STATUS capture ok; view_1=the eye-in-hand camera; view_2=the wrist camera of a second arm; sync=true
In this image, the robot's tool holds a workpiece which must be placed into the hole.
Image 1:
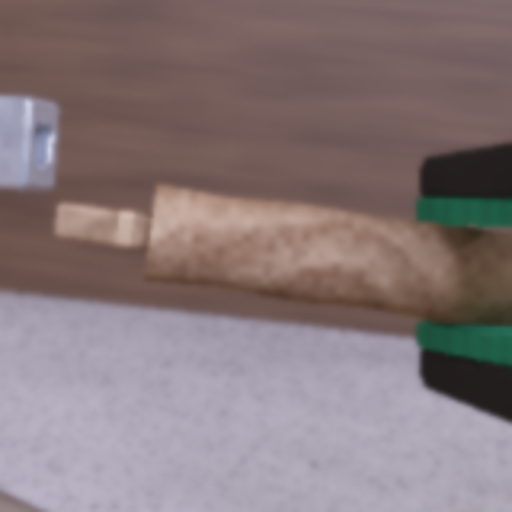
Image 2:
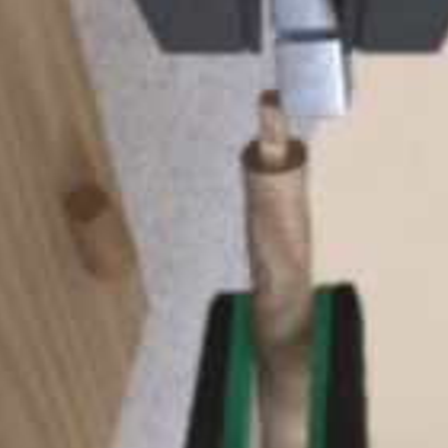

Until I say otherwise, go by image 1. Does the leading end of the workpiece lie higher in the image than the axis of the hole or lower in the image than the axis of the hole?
lower

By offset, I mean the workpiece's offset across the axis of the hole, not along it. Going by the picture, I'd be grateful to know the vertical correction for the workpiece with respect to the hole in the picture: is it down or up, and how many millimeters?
Up, 5.3 mm

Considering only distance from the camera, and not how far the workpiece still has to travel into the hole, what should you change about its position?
Move it closer to the camera

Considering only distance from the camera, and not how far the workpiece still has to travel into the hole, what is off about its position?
It is too far from the camera

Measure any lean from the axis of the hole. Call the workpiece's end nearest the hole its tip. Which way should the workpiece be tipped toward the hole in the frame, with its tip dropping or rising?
dropping

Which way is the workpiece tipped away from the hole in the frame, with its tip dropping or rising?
rising

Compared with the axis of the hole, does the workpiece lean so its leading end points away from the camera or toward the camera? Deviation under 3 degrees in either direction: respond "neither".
toward
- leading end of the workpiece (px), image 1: [58, 219]
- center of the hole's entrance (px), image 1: [43, 145]
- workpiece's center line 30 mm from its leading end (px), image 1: [473, 277]
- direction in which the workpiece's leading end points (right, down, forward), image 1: [-0.98, -0.14, 0.11]
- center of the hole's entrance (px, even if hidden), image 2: [318, 104]
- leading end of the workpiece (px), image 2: [271, 97]
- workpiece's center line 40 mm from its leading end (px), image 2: [287, 398]
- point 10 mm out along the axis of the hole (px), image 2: [326, 196]
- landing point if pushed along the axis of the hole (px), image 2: [270, 93]
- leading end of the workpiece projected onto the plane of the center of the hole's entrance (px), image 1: [51, 219]

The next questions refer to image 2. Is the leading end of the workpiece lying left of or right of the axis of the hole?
left

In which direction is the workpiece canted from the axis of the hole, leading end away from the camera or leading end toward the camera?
toward

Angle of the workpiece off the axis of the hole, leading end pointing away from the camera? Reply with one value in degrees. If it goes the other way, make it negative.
-11
